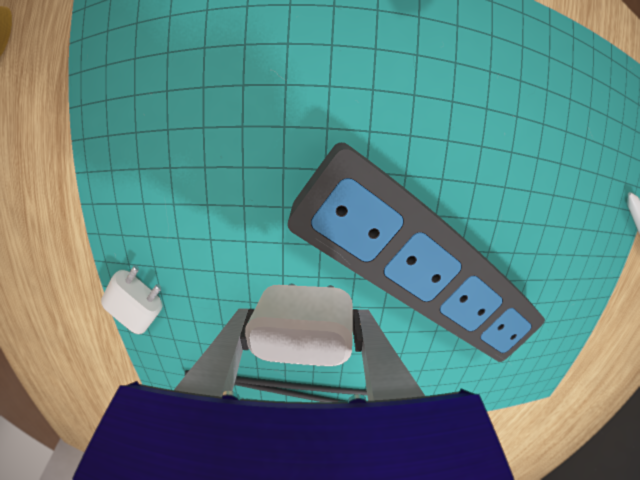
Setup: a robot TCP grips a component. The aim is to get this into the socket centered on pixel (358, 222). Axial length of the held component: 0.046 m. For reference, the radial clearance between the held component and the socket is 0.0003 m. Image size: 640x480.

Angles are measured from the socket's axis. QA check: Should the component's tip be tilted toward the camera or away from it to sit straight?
The tip should be tilted 5° toward the camera.

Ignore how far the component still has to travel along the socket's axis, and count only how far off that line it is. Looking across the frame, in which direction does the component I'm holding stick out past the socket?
To the left.

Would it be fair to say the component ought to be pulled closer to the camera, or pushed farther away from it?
pulled

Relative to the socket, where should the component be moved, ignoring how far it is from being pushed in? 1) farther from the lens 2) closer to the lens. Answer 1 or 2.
2

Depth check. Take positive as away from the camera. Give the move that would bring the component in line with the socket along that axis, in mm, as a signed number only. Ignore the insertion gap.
-30.2

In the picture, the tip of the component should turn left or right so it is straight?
left

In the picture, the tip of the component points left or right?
right

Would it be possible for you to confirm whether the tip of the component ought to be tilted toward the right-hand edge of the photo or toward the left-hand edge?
It ought to be tilted toward the left-hand edge.

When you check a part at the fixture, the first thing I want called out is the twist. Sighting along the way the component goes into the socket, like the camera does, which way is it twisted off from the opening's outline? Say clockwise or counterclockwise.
counterclockwise

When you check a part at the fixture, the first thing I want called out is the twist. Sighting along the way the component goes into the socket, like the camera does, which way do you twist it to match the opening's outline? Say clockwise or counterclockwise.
clockwise

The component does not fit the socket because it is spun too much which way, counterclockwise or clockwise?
counterclockwise
